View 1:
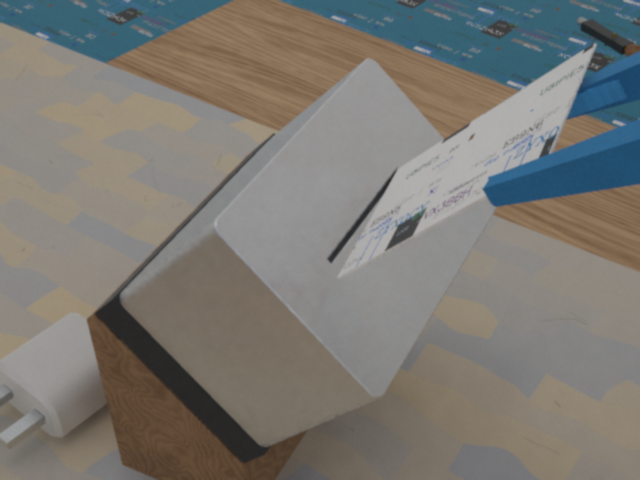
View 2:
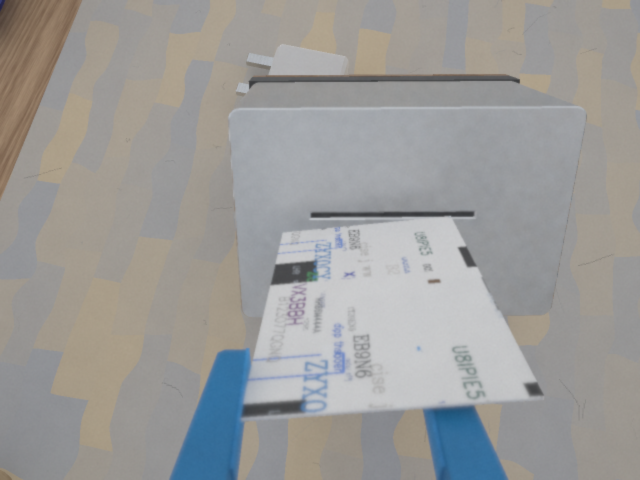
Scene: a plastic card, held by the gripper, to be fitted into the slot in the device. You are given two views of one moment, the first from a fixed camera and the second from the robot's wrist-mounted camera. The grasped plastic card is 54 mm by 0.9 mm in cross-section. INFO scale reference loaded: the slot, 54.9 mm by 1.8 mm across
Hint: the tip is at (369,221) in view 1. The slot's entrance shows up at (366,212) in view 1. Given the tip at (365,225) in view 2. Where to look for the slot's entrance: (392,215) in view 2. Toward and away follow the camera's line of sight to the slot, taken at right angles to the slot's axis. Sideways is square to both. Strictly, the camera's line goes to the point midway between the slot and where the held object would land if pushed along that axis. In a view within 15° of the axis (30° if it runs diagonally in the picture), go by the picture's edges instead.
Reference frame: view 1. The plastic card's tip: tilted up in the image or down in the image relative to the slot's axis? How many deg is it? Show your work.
Tip at (369,221)
50 mm back along its center line: (477,157)
If it were straight, that would be at (478,152)
The difference has a component of 3.7 px down in the image
At about 3.48 px/mm, that's 3.7 / 3.48 = 1.1 mm
Its tail end leans asin(1.1 / 50) = 1° that way, so its tip points up in the image
=> up, 1°
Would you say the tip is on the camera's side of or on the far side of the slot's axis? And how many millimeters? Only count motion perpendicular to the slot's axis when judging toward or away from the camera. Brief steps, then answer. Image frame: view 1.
View 1: tip at (369,221), slot at (366,212)
View 2: tip at (365,225), slot at (392,215)
Let g be the gap along the axis, d the offset away from view 1's camera, and s the offset downward in view 1
s ≈ 2.9 mm
In view 1 it looks -0.7 mm out along the axis: 0.74 g + 0.67 d = -0.7
In view 2 it looks -9.2 mm across the axis (right is positive): 0.82 d - 0.58 s = -9.2
Solving: g = 7.4 mm, d = -9.2 mm
=> camera's side, 9.2 mm
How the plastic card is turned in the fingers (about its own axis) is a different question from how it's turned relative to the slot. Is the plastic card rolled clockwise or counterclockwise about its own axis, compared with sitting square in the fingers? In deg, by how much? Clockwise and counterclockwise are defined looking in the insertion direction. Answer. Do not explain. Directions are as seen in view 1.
counterclockwise, 7°
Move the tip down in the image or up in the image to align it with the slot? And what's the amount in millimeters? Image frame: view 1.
up, 2.9 mm
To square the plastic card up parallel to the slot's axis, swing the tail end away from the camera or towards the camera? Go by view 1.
away
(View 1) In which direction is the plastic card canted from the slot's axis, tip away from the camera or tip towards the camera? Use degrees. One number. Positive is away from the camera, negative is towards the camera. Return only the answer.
2
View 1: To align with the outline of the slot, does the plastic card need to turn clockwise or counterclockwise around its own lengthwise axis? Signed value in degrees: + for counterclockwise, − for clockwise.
-7
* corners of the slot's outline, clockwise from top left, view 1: (397,168), (400,172), (332,262), (329,257)
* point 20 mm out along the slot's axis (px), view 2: (401,238)
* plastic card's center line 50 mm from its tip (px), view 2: (375,305)
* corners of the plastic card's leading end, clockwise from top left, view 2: (287,232), (446,216), (446,218), (287,234)
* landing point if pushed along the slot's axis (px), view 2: (364,217)
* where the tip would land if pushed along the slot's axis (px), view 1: (355,230)
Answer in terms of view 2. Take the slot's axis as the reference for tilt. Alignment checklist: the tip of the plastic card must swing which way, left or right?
left
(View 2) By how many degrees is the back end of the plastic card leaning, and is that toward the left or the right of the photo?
2°, toward the left.
